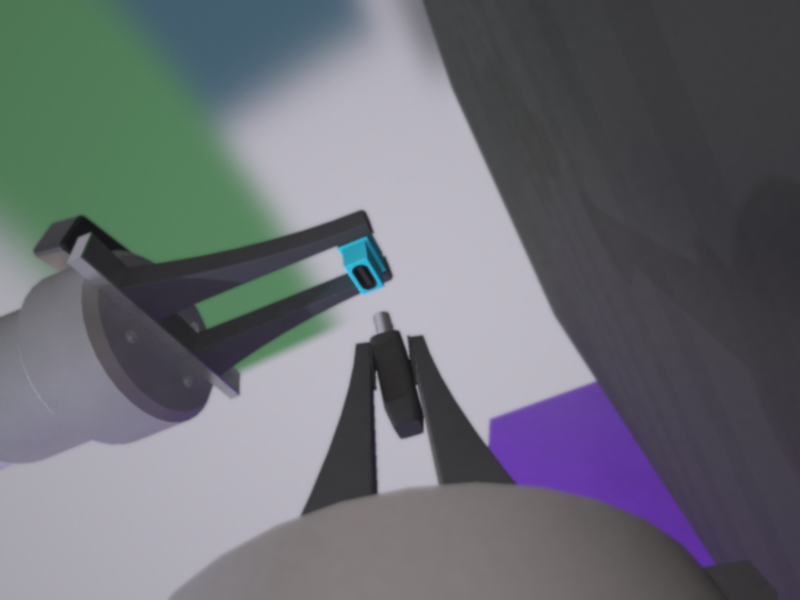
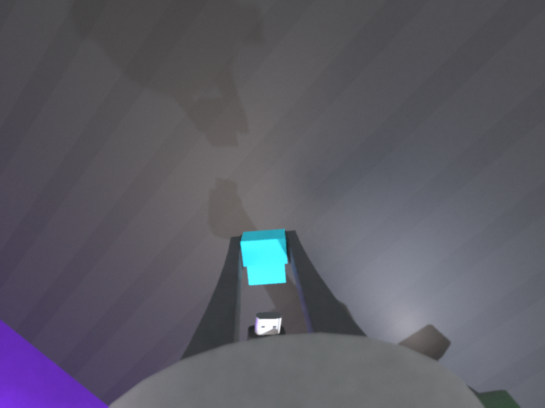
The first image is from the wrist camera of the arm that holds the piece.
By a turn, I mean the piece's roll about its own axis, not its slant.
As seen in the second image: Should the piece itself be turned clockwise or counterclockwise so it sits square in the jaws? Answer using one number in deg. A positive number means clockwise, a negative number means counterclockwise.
-7

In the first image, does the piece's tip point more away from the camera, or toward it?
Away

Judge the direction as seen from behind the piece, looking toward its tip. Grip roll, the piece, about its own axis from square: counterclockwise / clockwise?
Counterclockwise
